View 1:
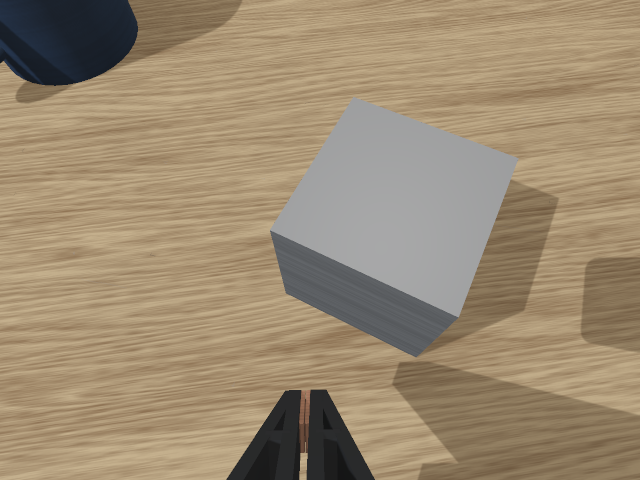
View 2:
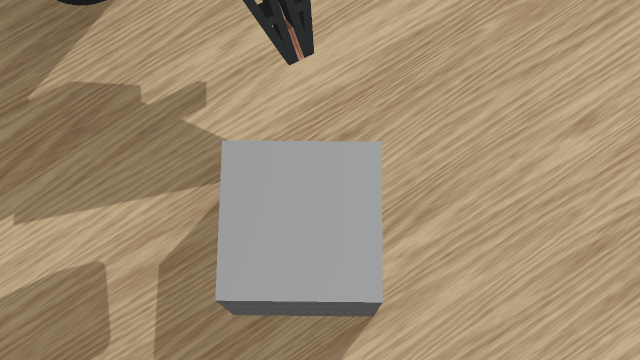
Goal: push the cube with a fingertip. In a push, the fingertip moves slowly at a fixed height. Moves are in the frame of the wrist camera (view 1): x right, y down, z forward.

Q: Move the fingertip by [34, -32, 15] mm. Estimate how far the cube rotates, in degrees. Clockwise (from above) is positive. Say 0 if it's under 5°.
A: -15

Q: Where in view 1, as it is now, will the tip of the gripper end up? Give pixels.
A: [418, 279]

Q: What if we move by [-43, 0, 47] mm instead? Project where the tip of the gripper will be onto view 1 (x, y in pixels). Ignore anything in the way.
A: [196, 356]

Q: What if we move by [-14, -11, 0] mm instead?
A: [254, 363]

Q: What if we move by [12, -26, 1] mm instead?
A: [351, 307]

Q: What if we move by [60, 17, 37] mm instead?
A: [478, 410]

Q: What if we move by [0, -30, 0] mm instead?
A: [306, 290]

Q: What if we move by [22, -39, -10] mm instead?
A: [395, 261]
